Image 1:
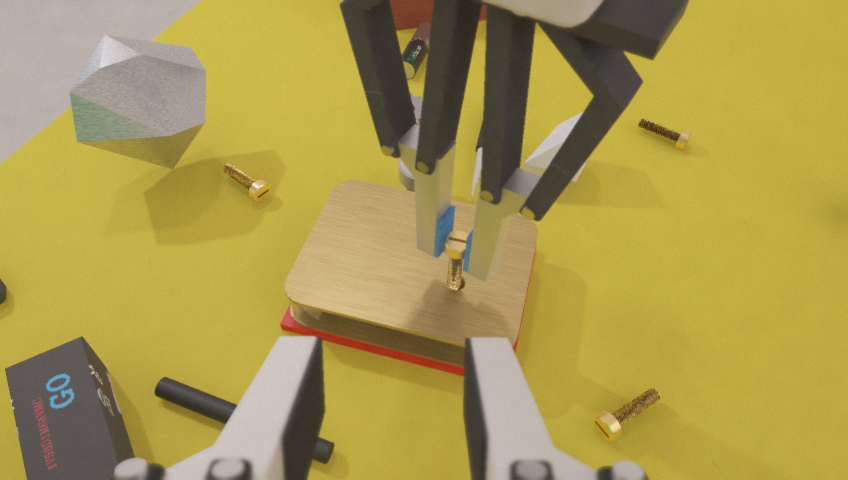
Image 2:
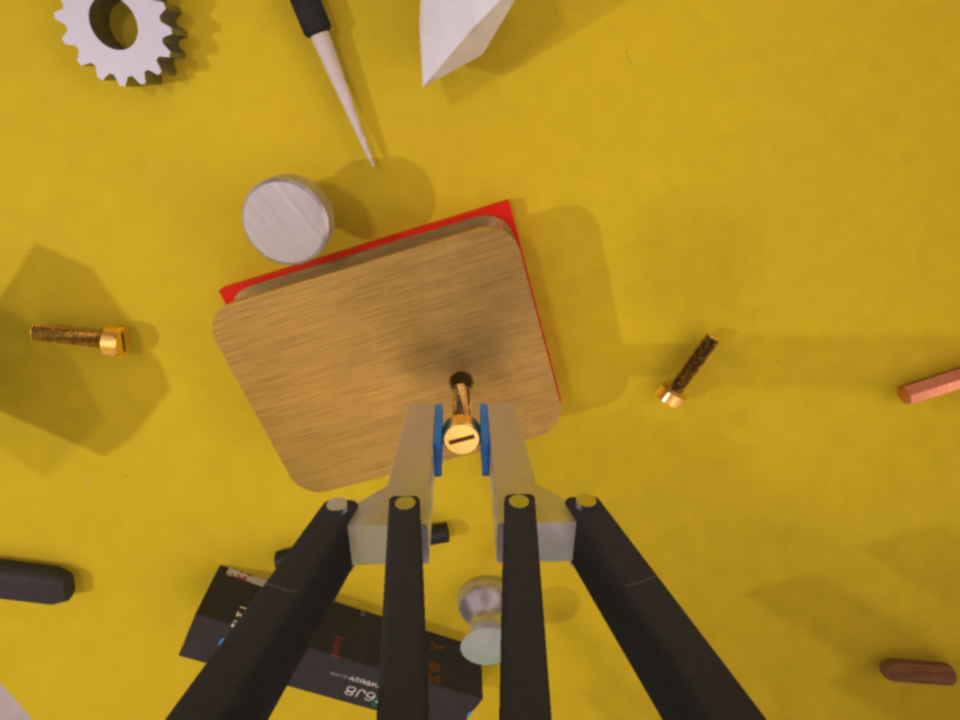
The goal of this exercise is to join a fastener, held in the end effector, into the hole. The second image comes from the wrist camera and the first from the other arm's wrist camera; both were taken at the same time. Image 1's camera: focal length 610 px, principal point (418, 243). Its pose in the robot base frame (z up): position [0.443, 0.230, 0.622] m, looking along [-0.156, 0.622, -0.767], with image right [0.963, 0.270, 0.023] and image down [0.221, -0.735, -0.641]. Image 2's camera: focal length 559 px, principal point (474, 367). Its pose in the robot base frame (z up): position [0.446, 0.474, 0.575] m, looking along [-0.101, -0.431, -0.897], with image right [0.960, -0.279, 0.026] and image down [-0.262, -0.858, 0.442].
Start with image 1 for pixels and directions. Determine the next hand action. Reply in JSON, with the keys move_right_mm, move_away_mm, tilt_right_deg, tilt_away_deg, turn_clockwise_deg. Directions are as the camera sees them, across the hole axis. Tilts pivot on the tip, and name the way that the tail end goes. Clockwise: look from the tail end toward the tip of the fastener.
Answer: {"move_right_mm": 1.2, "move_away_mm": 2.4, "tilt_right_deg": 0, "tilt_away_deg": 0, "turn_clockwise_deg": 0}
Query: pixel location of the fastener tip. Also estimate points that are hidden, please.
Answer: (453, 284)
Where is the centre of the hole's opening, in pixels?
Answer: (456, 282)
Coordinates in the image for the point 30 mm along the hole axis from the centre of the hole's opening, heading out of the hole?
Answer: (461, 237)
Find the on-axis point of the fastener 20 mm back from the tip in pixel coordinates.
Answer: (456, 256)
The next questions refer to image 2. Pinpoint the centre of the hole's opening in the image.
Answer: (461, 381)
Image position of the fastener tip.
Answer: (461, 390)
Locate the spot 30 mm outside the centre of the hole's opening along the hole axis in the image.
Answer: (461, 429)
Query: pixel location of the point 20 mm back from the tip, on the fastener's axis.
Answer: (461, 421)
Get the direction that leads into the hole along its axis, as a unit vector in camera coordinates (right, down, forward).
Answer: [-0.03, -0.44, 0.90]
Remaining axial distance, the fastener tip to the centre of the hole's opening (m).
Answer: 0.0011 m
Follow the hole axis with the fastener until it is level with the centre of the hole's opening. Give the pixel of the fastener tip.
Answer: (461, 388)
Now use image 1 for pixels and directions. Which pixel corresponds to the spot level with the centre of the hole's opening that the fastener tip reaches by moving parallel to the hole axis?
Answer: (453, 286)
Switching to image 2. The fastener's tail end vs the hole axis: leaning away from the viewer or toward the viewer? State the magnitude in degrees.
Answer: 0°
